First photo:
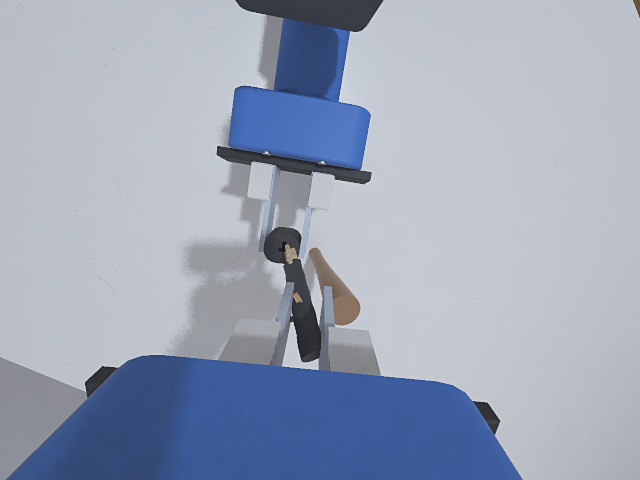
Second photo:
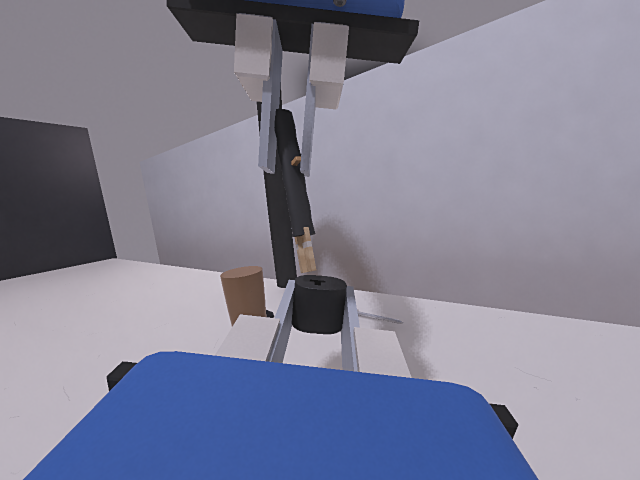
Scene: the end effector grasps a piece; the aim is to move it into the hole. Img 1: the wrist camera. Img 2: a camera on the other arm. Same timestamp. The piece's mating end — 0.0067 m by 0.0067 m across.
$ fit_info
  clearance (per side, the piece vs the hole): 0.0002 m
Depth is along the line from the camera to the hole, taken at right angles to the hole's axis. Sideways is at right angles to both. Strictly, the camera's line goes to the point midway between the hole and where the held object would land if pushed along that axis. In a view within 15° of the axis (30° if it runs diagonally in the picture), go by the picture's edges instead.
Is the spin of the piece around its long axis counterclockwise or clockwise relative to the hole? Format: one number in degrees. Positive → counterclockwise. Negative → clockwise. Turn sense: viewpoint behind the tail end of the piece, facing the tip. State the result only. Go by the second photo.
+28
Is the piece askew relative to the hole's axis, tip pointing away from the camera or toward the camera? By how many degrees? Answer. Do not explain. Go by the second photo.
15° toward
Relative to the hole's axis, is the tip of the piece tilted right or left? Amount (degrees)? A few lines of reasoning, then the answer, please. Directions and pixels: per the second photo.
Tip at (310, 271)
50 mm back along its center line: (291, 162)
If it were straight, that would be at (321, 152)
The difference has a component of 31.2 px left
At about 2.32 px/mm, that's 31.2 / 2.32 = 13.4 mm
Its tail end leans asin(13.4 / 50) = 16° that way, so its tip points right
Answer: 16° right
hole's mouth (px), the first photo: (283, 246)
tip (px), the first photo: (288, 248)
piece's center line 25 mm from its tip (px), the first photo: (294, 273)
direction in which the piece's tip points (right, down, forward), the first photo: [-0.23, -0.52, 0.82]
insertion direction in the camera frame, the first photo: [0.01, -0.27, 0.96]
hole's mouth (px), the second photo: (317, 282)
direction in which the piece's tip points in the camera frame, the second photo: [0.18, 0.98, -0.12]
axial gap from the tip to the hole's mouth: 5.1 mm
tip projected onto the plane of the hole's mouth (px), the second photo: (309, 282)
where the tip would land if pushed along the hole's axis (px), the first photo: (289, 245)
